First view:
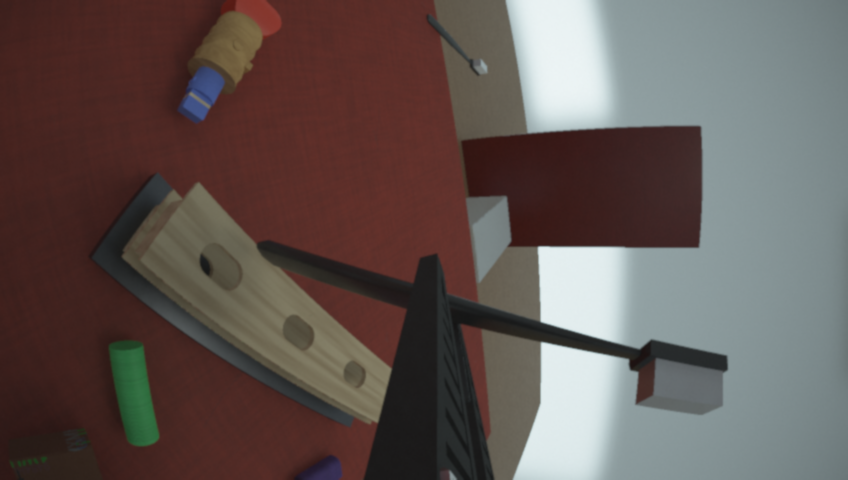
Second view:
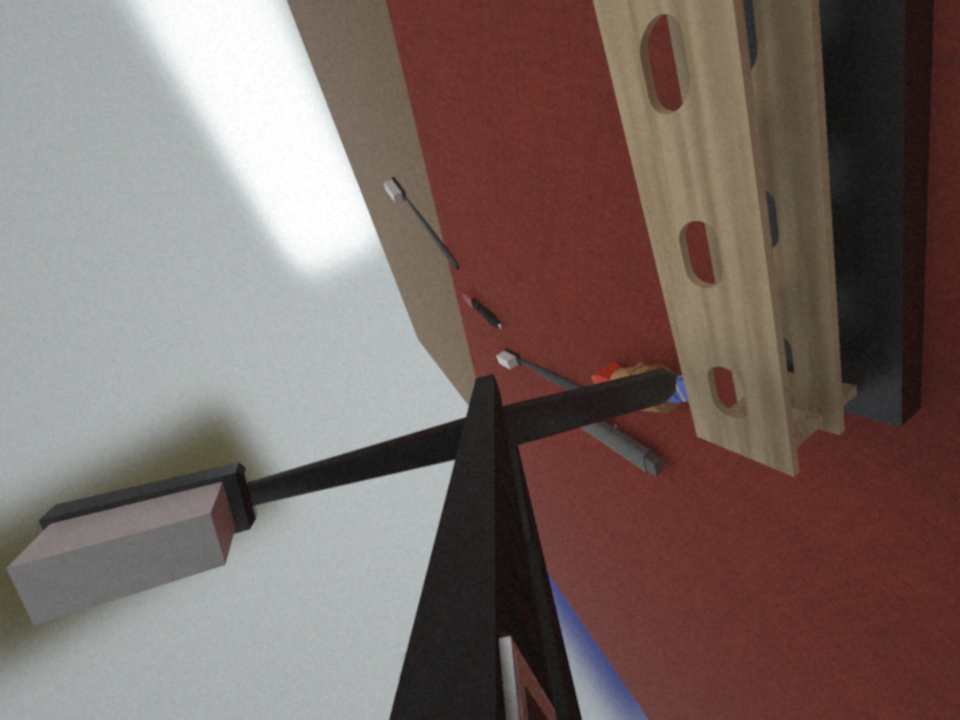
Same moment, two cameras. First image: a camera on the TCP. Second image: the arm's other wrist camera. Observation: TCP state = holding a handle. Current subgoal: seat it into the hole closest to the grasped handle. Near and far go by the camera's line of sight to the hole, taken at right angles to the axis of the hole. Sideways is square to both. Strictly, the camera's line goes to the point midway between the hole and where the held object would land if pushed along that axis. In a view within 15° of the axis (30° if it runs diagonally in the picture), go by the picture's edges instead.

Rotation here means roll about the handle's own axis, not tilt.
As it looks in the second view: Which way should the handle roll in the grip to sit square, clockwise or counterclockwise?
Clockwise

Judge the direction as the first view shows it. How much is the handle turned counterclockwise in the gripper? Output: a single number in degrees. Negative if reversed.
12.2

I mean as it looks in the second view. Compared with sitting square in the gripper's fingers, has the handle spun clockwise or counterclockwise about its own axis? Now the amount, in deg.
Counterclockwise, 12.2 degrees

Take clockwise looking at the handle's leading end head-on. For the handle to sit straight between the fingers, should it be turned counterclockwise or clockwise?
Counterclockwise
